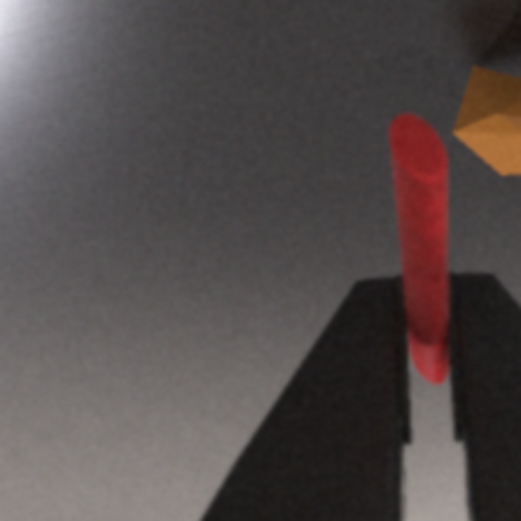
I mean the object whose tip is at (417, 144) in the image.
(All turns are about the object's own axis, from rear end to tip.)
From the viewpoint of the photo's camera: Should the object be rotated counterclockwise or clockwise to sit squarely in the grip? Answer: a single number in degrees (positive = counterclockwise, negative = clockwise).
-21
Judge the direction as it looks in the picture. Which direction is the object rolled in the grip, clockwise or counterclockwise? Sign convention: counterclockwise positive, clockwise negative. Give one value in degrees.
21
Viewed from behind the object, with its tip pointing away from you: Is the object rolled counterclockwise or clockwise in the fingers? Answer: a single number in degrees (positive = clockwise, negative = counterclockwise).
21
